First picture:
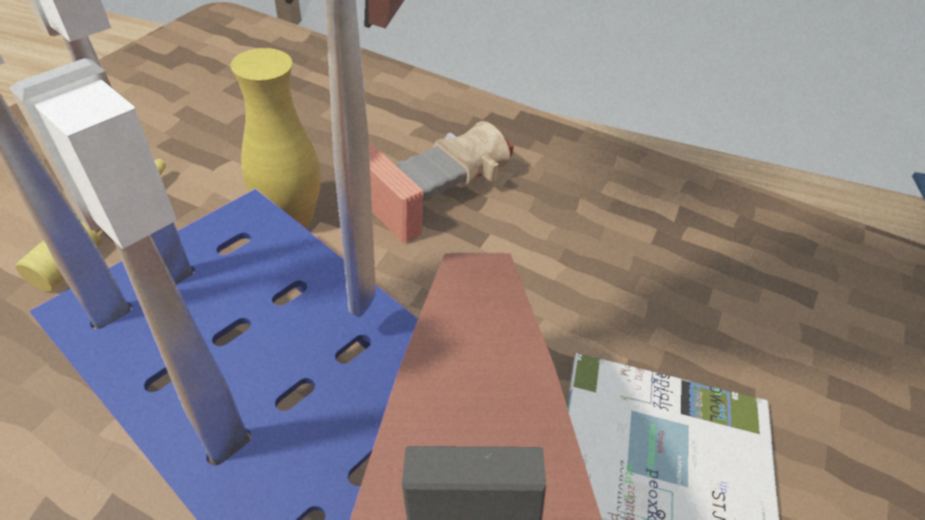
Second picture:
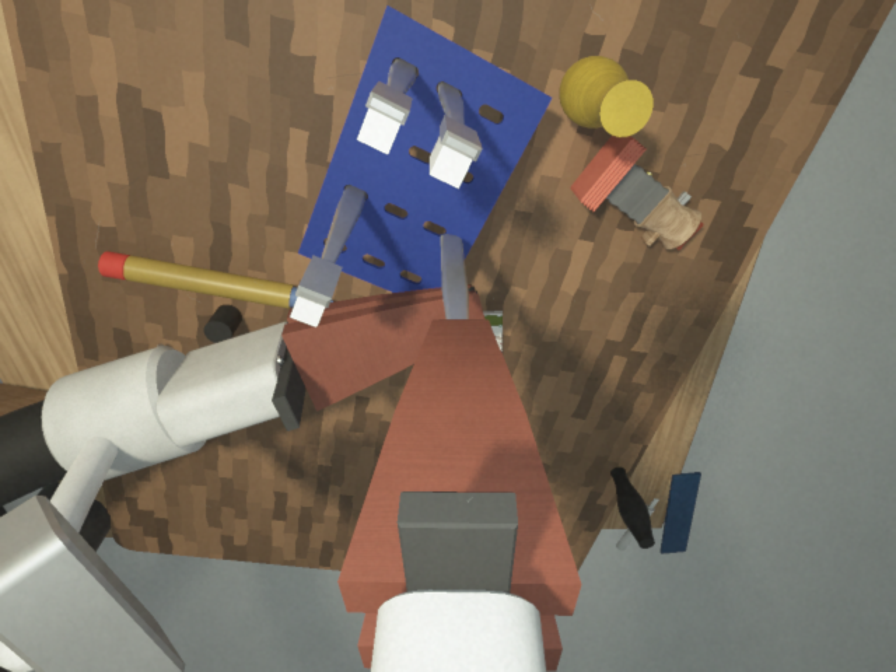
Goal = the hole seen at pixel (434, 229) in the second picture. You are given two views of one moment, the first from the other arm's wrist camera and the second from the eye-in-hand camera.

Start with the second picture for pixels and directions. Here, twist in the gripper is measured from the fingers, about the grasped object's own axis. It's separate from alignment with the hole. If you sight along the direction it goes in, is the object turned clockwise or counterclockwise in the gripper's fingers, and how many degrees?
Clockwise, 13 degrees

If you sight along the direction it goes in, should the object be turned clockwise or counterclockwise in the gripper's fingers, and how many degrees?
Counterclockwise, 13 degrees

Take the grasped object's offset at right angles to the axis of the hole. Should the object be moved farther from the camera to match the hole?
No

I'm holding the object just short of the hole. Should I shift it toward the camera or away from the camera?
I should shift it toward the camera.

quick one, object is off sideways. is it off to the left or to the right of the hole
to the right

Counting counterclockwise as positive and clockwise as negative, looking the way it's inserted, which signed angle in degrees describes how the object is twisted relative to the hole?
14°
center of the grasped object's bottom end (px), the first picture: (363, 309)
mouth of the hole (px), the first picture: (353, 348)
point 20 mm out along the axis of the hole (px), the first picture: (349, 309)
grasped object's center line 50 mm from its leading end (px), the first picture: (354, 184)
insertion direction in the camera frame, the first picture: [-0.07, 0.67, 0.74]
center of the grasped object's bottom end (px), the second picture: (450, 236)
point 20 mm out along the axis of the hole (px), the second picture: (435, 243)
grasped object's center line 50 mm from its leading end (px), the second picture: (454, 280)
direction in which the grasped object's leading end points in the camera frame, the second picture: [-0.02, -0.54, 0.84]
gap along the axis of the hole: 10.1 mm
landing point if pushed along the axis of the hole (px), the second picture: (450, 229)
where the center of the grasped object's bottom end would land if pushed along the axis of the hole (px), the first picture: (364, 328)

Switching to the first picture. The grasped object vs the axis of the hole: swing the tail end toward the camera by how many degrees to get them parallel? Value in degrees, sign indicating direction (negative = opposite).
0
